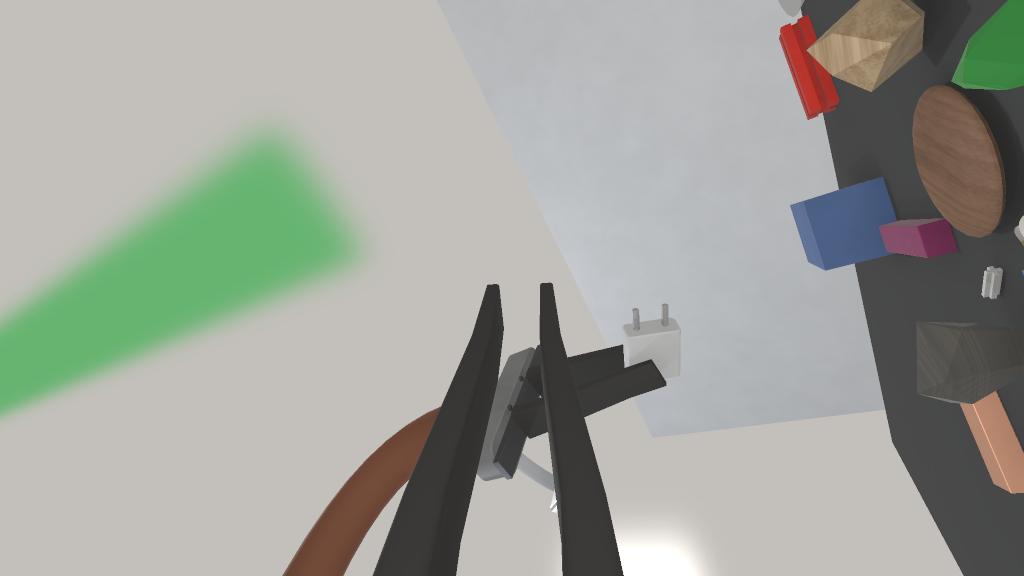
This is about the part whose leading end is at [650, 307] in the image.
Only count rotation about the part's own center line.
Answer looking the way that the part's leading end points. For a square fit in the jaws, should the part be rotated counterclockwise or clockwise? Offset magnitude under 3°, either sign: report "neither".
counterclockwise

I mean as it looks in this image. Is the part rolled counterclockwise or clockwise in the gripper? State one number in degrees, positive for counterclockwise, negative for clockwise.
17

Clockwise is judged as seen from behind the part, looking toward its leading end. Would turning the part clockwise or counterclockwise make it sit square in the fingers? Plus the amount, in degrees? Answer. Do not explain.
counterclockwise, 17°
